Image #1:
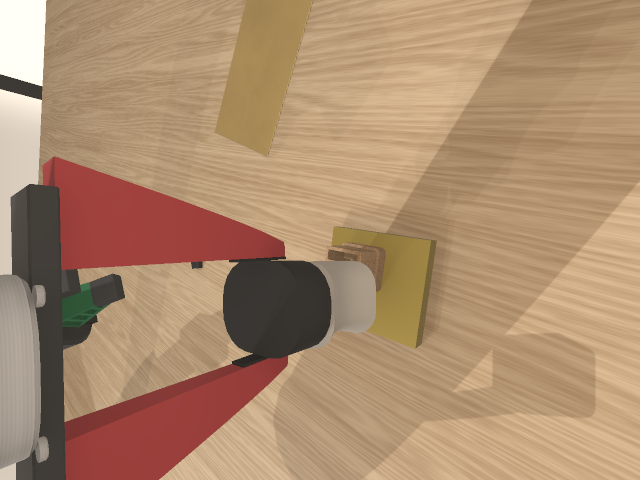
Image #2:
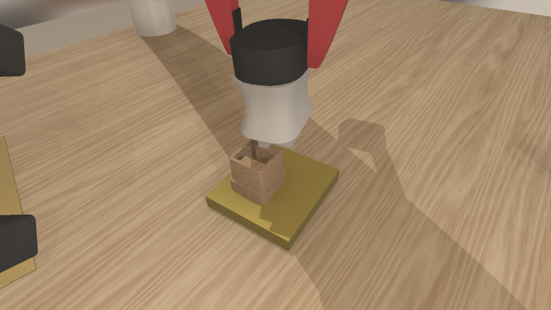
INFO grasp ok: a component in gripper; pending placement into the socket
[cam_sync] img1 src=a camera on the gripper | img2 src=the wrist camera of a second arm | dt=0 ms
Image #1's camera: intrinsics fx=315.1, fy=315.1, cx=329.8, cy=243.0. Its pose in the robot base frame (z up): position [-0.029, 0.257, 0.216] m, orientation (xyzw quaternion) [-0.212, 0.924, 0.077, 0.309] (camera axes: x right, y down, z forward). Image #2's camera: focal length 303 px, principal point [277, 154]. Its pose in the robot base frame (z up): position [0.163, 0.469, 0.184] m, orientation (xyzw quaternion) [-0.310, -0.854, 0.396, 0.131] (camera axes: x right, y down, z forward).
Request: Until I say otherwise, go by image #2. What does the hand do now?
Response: Swing the component's tail end 2° right, pivoting on its leading end. Roll it 10° clockwise, as seen from its tail end. Move the component 17.8 mm left and 5.6 mm toward the camera. Then guide it straight in.
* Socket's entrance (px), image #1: [340, 269]
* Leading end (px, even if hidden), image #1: [352, 292]
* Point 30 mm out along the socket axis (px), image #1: [311, 273]
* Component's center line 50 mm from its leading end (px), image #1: [298, 300]
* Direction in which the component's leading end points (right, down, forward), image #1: [0.60, 0.03, 0.80]
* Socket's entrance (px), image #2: [256, 153]
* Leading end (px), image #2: [280, 140]
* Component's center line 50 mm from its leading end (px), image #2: [275, 76]
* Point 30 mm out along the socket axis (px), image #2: [253, 118]
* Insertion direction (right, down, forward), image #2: [0.02, 0.76, 0.65]
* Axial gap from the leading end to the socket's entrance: 5.9 mm
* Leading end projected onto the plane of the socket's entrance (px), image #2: [280, 147]
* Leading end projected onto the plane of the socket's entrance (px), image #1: [357, 290]
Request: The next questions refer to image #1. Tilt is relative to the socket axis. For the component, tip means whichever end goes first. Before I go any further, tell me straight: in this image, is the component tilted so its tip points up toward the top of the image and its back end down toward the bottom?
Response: No
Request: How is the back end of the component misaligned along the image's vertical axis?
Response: Tilted up
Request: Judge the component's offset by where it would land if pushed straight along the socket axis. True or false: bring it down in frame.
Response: False
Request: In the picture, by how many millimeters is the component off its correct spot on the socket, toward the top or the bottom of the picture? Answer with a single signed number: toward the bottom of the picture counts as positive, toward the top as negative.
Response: +15.7 mm
